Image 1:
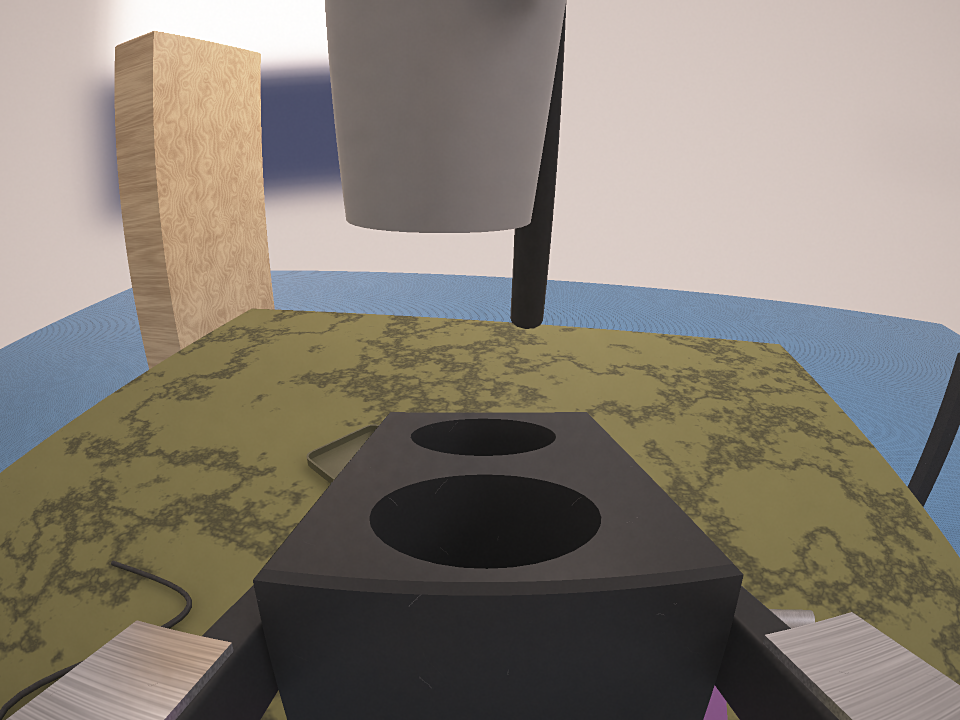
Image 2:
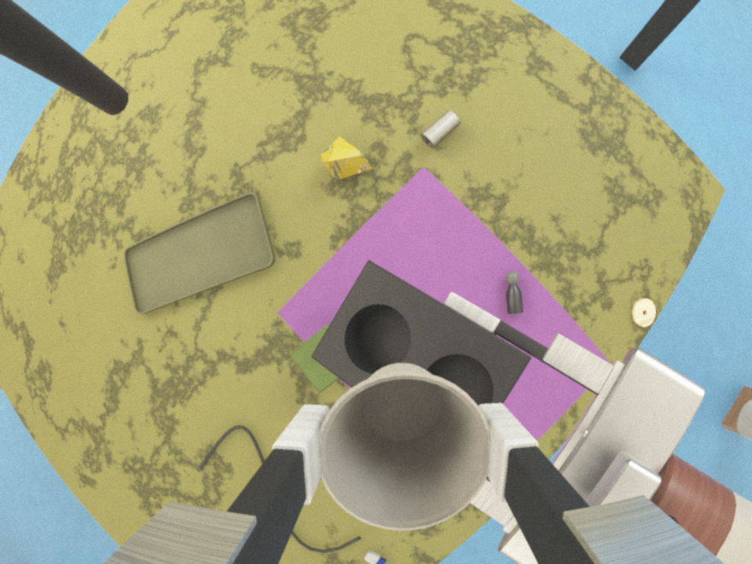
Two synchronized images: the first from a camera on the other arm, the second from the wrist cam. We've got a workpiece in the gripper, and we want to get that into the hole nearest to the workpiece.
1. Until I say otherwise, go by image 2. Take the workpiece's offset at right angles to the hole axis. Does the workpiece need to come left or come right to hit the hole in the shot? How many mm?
Right, 18 mm
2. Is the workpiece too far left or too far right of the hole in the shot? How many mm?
Left, 18 mm
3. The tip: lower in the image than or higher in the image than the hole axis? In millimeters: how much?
0 mm
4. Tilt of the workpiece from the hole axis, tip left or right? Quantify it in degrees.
17° left
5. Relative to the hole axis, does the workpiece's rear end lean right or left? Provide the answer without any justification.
Right
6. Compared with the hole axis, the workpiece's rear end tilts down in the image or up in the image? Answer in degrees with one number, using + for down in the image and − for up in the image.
8
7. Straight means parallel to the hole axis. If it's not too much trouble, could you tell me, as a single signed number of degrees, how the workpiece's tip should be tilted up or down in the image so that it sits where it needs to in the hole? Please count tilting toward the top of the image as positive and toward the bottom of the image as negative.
-8°
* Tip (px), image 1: (438, 216)
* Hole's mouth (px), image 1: (485, 511)
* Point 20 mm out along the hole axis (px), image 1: (485, 414)
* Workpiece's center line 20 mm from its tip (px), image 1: (440, 124)
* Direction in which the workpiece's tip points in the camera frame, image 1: [-0.04, 0.91, 0.42]
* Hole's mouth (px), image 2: (456, 391)
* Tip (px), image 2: (401, 403)
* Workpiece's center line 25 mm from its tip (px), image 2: (402, 418)
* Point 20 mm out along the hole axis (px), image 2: (451, 394)
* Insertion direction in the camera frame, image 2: [0.34, 0.18, 0.92]
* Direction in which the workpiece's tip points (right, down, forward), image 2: [0.05, 0.04, 1.00]
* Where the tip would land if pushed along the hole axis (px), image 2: (428, 392)
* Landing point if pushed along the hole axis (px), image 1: (440, 486)
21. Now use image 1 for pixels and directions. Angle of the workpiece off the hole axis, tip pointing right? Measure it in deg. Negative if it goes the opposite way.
-1
